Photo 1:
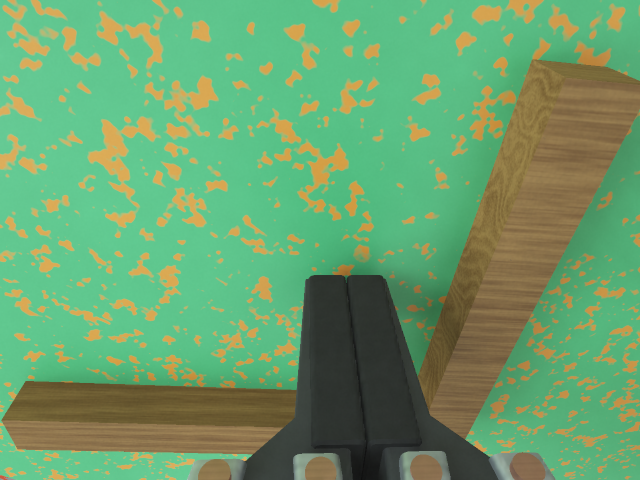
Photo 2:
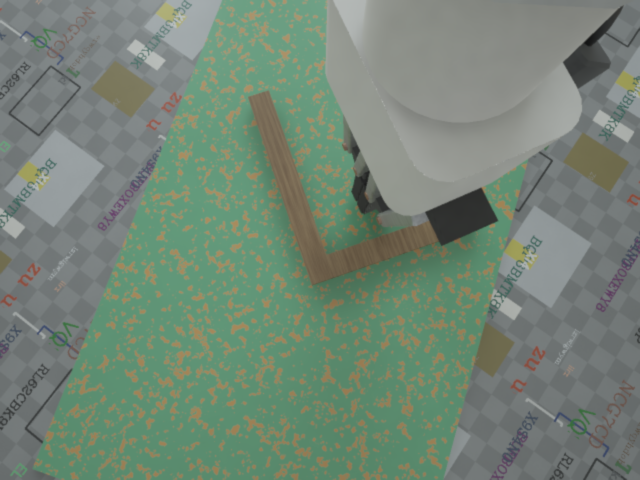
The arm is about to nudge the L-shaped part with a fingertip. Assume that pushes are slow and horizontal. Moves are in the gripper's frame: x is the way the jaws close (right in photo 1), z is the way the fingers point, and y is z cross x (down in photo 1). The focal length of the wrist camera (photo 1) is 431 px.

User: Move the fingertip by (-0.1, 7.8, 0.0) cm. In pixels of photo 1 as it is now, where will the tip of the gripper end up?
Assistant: (330, 470)

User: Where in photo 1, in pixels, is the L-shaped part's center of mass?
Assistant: (340, 371)

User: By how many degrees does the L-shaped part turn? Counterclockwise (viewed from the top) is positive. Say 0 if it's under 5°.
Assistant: 0

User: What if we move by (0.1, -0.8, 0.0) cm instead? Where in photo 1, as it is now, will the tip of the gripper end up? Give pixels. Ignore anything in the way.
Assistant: (351, 283)
